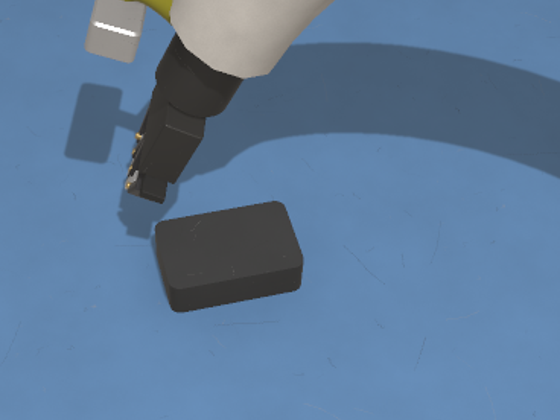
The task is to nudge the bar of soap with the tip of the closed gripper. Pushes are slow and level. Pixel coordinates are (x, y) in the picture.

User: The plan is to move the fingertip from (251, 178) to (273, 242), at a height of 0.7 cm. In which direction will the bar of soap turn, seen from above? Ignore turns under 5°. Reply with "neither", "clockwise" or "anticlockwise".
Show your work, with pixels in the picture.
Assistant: In the picture, it goes mostly down.
The center of mass is at (228, 256). Projected to the push's height, it's at (228, 262).
The push's line passes right of the center of mass.
Pushing down, right of the center of mass, turns it clockwise.
Answer: clockwise
